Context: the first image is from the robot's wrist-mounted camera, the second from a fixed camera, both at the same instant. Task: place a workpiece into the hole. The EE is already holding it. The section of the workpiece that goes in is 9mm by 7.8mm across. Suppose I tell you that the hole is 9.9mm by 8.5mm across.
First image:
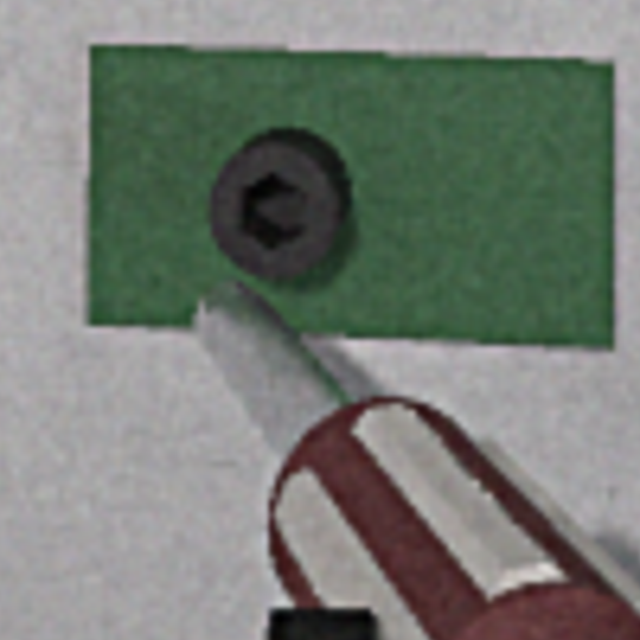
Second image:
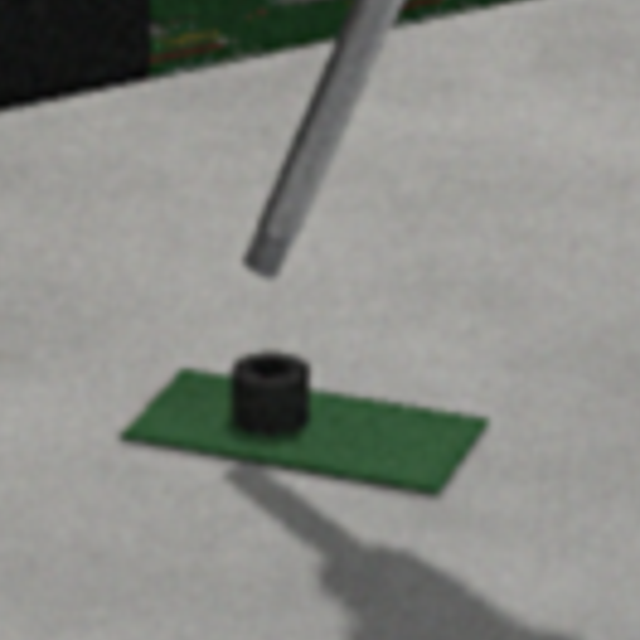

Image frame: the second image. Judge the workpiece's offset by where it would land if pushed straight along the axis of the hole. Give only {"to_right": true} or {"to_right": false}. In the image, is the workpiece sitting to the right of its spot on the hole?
{"to_right": false}

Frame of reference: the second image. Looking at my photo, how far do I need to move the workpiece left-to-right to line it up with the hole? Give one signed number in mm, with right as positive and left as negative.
+2 mm

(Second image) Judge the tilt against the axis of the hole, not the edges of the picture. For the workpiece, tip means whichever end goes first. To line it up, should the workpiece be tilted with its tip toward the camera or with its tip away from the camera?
Tilt it 3.9° with its tip toward the camera.

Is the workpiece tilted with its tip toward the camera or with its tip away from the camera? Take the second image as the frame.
It's tilted 3.9° with its tip away from the camera.

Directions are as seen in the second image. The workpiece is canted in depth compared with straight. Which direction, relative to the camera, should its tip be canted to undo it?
Toward the camera

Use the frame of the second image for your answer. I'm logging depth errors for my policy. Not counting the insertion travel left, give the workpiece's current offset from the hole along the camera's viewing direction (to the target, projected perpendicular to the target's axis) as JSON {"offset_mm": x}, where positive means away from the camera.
{"offset_mm": -6}

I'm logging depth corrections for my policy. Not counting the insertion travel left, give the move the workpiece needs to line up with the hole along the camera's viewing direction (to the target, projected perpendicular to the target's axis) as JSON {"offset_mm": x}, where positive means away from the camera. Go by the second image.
{"offset_mm": 6}

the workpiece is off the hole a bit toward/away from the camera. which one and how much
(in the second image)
toward, 6 mm

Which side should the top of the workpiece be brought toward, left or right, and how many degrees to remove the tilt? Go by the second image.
Left, 20.5°
